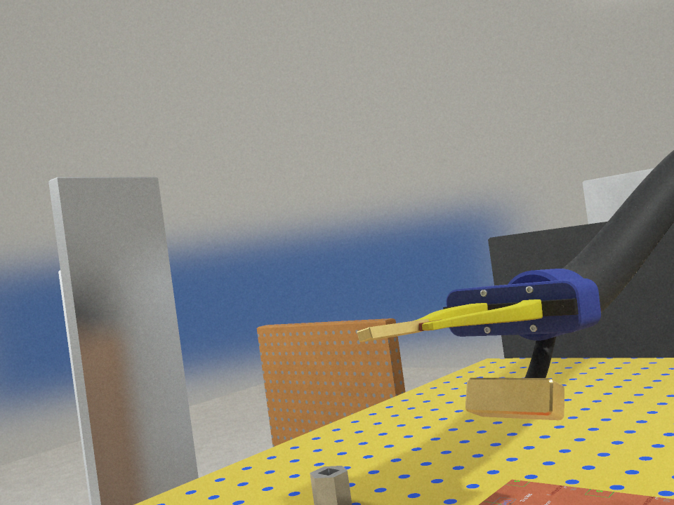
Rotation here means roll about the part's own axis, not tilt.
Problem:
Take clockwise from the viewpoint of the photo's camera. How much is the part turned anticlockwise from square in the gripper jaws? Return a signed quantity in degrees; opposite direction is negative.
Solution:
14
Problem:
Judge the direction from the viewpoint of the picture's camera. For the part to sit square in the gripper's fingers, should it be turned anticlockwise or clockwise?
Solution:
clockwise
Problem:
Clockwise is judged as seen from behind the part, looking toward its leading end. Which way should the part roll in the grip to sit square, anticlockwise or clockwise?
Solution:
anticlockwise
